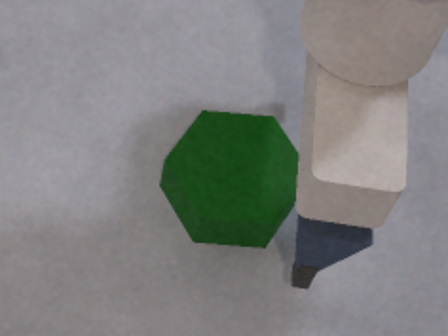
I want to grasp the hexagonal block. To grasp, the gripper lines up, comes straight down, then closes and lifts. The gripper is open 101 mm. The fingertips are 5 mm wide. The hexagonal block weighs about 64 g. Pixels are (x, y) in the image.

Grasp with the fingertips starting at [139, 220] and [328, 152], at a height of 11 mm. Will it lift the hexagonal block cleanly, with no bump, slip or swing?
Yes
